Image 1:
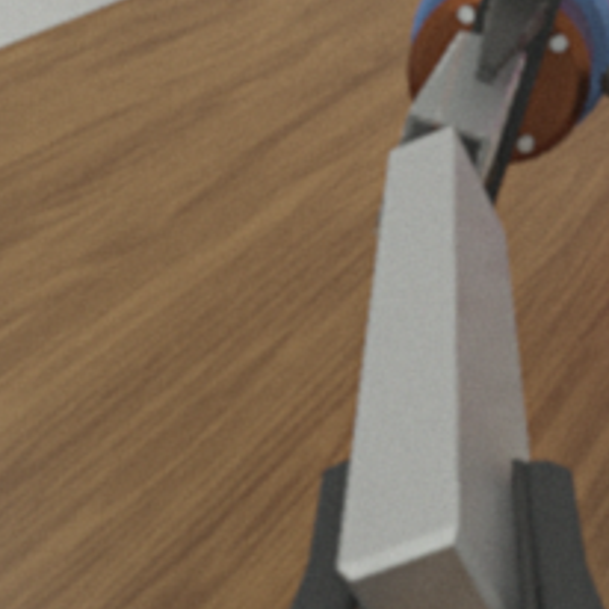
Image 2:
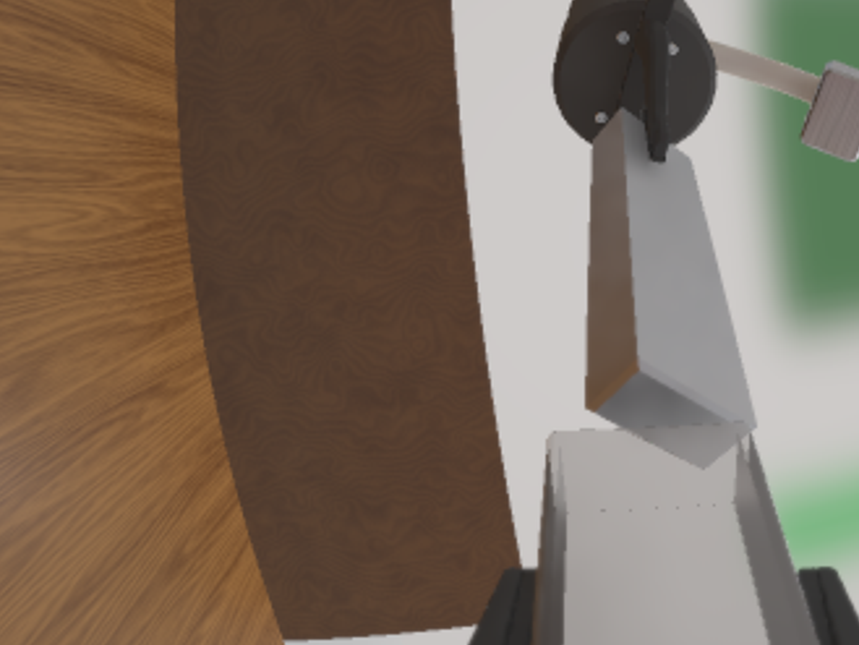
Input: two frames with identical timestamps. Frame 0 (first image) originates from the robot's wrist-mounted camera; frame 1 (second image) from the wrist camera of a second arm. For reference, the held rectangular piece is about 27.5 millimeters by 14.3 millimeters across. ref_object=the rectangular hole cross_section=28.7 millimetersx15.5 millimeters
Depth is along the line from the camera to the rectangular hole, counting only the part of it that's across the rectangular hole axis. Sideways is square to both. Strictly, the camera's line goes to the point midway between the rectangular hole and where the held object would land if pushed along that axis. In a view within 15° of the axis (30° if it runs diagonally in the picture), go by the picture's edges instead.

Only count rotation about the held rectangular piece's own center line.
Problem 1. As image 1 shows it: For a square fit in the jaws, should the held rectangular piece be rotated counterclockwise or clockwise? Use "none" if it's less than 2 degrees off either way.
clockwise
